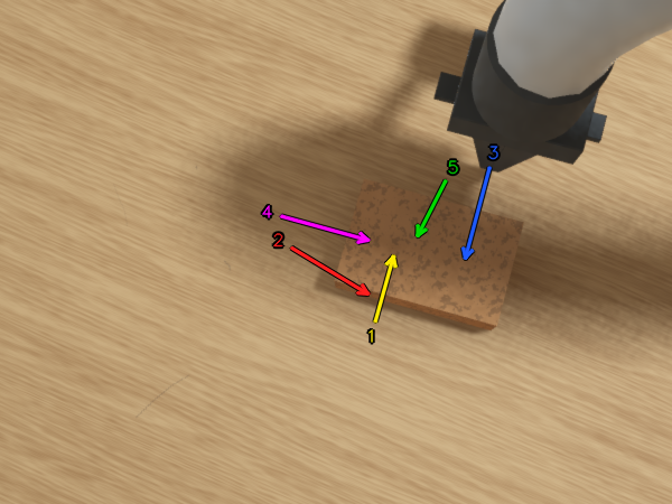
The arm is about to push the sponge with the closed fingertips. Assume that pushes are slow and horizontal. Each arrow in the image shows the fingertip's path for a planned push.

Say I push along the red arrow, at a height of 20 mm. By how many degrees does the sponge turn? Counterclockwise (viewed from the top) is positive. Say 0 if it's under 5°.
18
